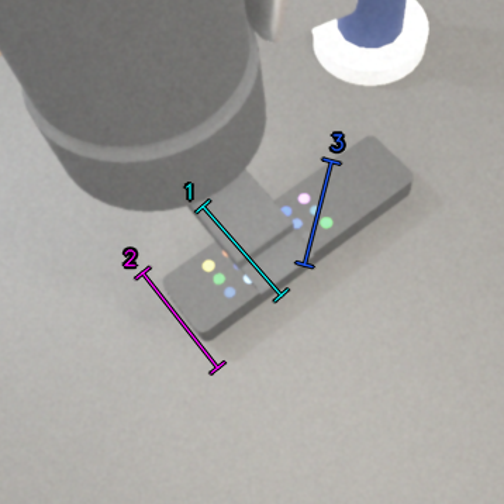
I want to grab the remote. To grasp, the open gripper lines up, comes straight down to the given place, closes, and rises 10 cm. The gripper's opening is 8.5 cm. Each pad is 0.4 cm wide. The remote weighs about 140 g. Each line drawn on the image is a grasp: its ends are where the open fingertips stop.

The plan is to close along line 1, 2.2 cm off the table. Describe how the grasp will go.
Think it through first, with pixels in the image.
Open fingertips: (202, 206) and (281, 295)
Way in: clear.
Between the pads: nothing. They close 0.3 cm short of it.
Answer: The fingers miss it, and close on air.
